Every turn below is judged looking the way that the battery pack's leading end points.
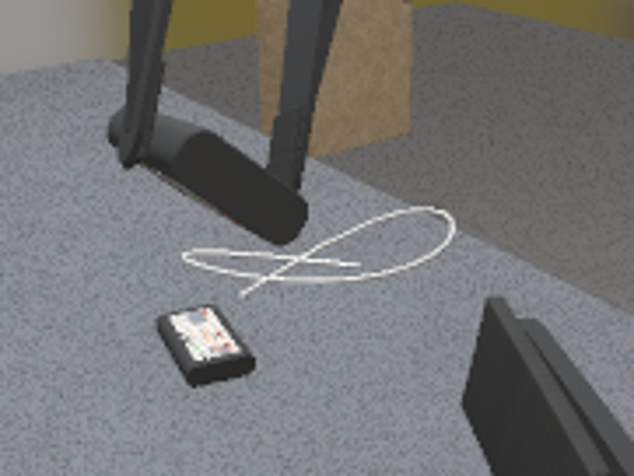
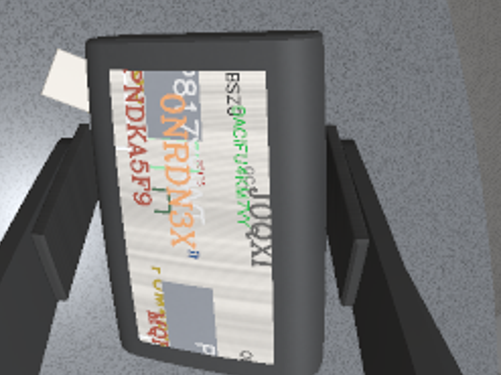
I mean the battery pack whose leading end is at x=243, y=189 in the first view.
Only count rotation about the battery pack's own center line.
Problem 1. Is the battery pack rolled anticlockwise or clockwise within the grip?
Anticlockwise

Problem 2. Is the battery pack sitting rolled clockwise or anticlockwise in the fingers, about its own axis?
Anticlockwise
